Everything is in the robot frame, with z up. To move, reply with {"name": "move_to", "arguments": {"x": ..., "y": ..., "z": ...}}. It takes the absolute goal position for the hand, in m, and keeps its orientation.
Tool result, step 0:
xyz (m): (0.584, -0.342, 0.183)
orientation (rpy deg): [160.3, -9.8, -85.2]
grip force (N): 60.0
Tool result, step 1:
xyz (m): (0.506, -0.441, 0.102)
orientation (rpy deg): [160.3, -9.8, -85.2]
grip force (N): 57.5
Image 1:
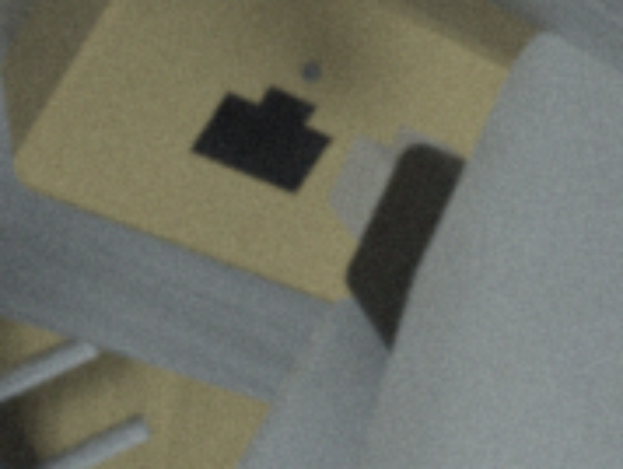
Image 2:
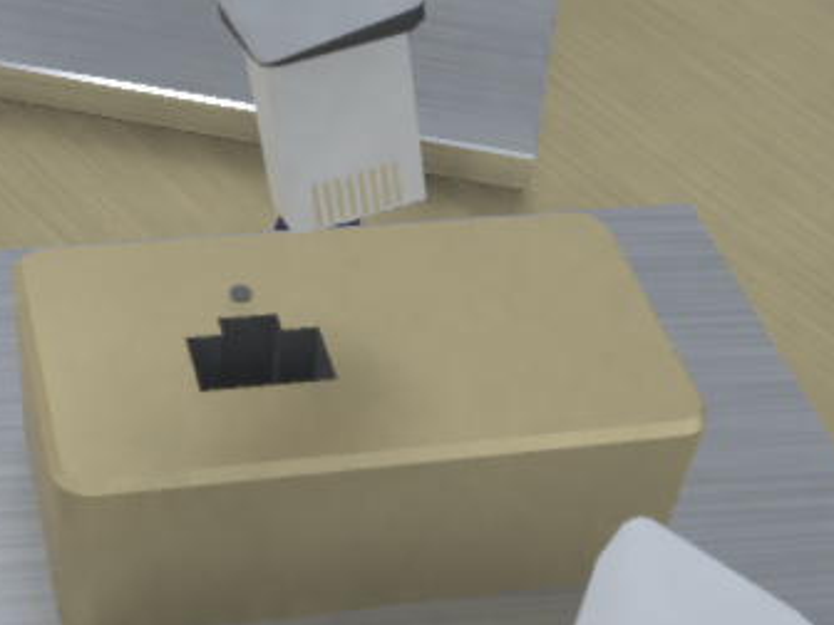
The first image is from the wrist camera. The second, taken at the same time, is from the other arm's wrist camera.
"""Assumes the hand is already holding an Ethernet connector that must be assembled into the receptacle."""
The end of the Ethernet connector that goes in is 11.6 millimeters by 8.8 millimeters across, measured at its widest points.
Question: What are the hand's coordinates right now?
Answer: (0.506, -0.441, 0.102)
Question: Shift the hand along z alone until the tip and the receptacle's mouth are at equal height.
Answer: {"name": "move_to", "arguments": {"x": 0.506, "y": -0.441, "z": 0.091}}
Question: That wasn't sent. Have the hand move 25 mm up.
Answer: {"name": "move_to", "arguments": {"x": 0.506, "y": -0.441, "z": 0.127}}
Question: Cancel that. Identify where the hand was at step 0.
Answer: (0.584, -0.342, 0.183)
